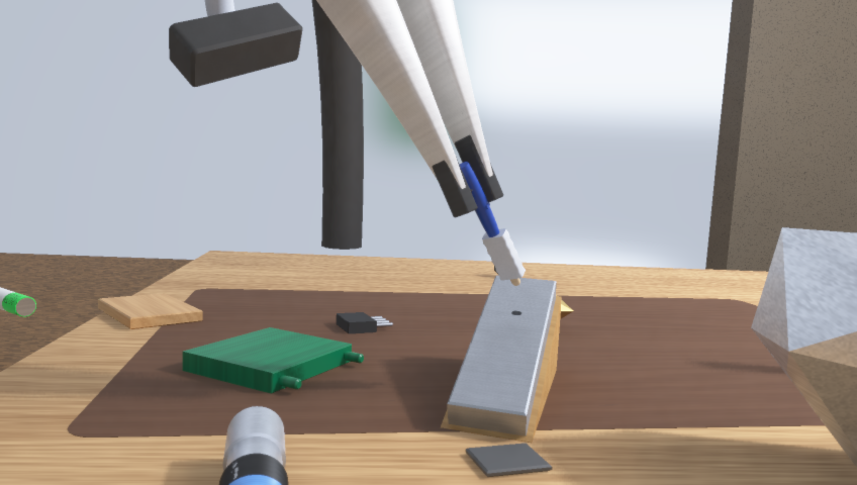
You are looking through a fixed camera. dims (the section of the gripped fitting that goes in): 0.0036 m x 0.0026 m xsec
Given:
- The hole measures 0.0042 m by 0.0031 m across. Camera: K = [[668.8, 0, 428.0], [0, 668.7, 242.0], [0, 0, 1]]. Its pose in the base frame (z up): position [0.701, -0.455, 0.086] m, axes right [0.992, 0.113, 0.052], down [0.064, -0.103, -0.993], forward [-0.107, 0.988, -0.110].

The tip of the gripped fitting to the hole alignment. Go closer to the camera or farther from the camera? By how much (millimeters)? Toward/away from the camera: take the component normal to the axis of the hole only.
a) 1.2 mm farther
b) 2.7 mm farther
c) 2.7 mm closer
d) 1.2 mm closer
c
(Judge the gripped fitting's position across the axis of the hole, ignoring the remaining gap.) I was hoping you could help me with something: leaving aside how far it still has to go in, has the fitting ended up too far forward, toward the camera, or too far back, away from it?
back
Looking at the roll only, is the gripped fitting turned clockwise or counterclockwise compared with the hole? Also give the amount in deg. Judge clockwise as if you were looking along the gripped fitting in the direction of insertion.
Hard to tell from this view: somewhere between 14° clockwise and 32° counterclockwise. I'd look again from closer, or from another side.
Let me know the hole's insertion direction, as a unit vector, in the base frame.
[0.06, 0.37, -0.93]
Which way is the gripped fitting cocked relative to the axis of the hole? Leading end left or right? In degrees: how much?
21° right
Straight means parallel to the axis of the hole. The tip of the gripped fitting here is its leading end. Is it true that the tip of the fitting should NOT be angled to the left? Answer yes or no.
no
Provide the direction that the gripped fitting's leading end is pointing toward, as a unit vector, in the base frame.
[0.41, 0.39, -0.82]
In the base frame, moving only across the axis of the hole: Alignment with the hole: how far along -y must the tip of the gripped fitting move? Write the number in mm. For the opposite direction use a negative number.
2.5
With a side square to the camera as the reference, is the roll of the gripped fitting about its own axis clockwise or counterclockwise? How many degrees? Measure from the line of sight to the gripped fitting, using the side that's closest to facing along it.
Unclear from this view: probably between 53° clockwise and 7° clockwise. I'd look again from closer, or from another side.
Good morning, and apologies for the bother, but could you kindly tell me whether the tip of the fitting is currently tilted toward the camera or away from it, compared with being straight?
Away
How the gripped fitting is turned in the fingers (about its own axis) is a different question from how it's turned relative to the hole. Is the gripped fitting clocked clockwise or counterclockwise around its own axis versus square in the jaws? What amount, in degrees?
Unclear from this view: probably between 11° clockwise and 35° counterclockwise. A closer look or another angle would help.
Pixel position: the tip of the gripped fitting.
(517, 284)
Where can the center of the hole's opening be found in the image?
(516, 313)
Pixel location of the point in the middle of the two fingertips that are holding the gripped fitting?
(479, 206)
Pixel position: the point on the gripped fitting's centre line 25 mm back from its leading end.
(493, 232)
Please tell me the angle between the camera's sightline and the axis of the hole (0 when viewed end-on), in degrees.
56
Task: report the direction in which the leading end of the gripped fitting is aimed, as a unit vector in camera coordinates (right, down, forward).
[0.41, 0.80, 0.44]
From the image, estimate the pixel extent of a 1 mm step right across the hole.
2.6
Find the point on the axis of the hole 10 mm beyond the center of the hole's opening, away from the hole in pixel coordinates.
(516, 291)
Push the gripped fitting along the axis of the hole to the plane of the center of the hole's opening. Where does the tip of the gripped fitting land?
(517, 309)
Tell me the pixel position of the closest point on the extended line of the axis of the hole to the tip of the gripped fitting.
(516, 288)
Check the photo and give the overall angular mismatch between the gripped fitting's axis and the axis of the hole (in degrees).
21
